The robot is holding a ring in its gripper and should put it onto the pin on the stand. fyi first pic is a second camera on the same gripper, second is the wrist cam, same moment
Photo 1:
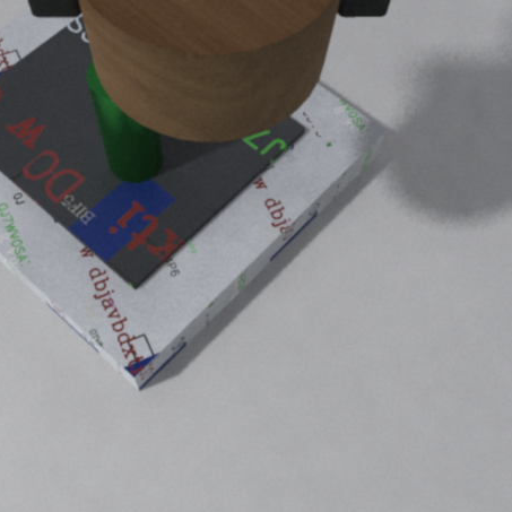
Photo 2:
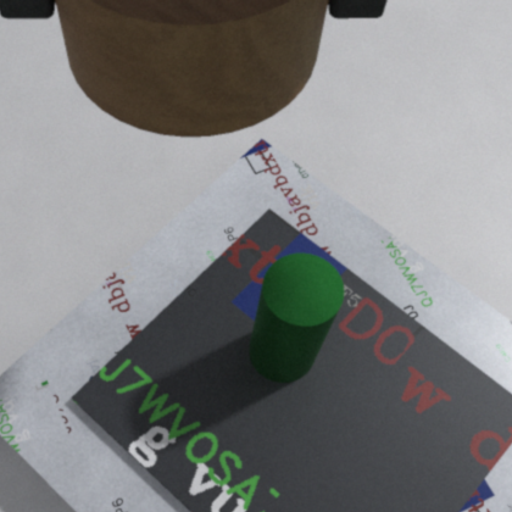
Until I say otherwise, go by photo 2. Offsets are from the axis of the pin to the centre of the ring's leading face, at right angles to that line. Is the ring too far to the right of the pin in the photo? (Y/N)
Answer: N
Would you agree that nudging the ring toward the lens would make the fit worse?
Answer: No
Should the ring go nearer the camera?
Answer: Yes
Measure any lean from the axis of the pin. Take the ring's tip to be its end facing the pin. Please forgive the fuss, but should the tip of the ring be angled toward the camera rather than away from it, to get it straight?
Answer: No
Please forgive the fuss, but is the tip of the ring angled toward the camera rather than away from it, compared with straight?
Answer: Yes
